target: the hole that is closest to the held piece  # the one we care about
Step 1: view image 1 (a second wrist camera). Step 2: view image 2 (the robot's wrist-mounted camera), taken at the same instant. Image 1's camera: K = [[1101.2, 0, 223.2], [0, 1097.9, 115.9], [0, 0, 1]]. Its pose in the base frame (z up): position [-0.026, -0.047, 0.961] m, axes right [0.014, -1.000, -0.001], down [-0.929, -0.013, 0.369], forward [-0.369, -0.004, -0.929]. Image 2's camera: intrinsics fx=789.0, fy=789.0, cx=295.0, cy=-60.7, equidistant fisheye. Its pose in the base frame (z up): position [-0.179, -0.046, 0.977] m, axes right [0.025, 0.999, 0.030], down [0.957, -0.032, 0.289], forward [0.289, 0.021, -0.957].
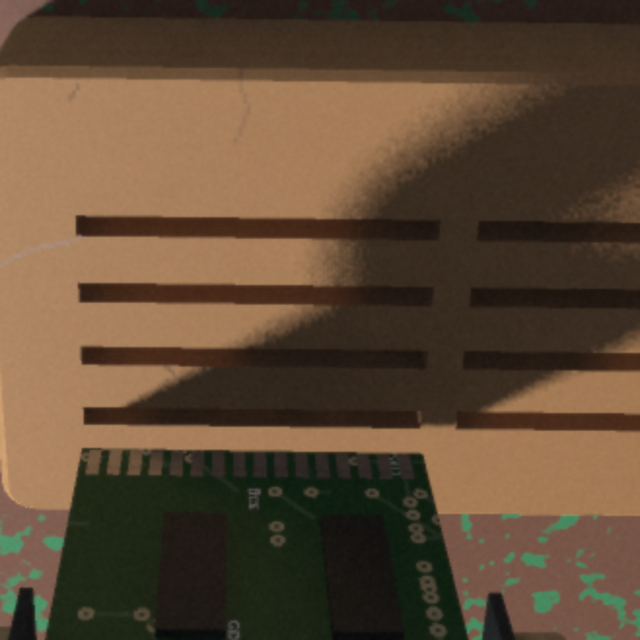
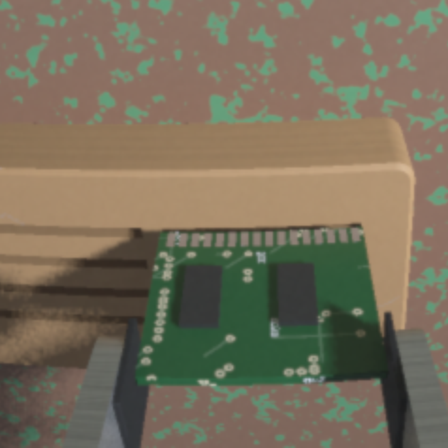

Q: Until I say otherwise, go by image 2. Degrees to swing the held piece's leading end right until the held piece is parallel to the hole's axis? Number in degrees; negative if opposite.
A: 0
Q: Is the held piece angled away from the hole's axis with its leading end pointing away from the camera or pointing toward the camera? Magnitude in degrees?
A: 0°
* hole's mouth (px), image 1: [252, 417]
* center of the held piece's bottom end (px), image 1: [252, 456]
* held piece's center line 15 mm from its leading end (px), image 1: [255, 571]
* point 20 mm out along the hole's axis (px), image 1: [257, 566]
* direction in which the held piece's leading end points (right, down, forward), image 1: [0.01, -0.37, 0.93]
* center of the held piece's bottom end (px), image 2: [261, 234]
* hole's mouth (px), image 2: [261, 232]
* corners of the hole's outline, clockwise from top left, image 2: [161, 228], [361, 222], [361, 232], [163, 237]
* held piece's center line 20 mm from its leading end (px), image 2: [261, 317]
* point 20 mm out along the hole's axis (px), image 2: [261, 312]
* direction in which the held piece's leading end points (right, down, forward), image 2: [-0.03, -0.29, 0.96]
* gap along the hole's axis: 3.3 mm
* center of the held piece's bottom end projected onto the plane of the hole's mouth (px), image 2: [261, 222]
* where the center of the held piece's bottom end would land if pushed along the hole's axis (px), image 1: [251, 434]
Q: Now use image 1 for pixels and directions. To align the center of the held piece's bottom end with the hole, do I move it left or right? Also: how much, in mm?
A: 0.2 mm right
